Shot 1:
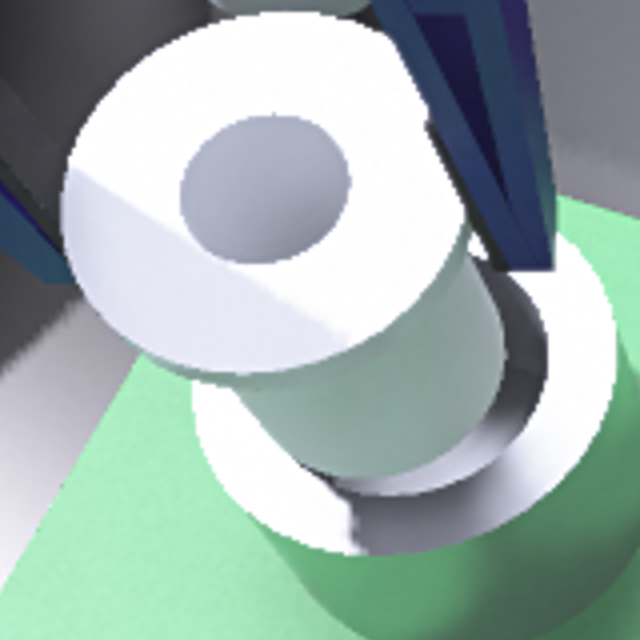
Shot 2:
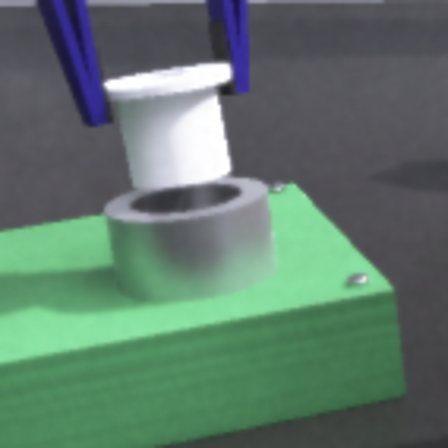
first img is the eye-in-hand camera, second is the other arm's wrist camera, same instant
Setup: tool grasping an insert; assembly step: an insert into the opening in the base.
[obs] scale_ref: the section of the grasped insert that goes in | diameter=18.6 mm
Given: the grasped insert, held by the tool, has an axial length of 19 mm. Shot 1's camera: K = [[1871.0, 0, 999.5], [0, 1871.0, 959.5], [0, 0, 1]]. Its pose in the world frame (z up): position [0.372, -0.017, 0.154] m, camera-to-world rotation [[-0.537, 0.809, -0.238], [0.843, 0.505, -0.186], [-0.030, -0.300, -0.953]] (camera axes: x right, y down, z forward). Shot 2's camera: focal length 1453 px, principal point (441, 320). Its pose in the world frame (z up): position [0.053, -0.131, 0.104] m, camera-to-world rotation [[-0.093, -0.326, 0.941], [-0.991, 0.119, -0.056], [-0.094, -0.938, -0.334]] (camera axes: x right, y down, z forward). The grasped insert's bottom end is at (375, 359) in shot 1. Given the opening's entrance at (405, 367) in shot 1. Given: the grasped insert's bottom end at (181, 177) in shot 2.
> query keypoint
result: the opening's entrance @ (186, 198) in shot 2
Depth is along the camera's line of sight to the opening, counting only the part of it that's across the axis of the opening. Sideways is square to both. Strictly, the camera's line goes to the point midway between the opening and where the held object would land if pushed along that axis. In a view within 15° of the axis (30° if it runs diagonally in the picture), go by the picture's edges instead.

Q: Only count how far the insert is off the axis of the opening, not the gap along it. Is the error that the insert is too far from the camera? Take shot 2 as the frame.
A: Yes
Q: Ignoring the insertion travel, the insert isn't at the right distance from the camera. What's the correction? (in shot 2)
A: Bring it closer to the camera.
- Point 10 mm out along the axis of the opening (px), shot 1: (356, 278)
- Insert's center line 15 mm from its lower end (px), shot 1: (292, 231)
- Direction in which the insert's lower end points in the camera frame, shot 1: [0.03, 0.23, 0.97]
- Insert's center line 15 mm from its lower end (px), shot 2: (166, 99)
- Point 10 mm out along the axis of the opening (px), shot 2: (178, 146)
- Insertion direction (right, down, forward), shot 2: [0.09, 0.94, 0.33]
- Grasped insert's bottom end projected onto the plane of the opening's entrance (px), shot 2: (184, 195)
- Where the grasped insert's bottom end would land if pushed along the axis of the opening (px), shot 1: (392, 389)
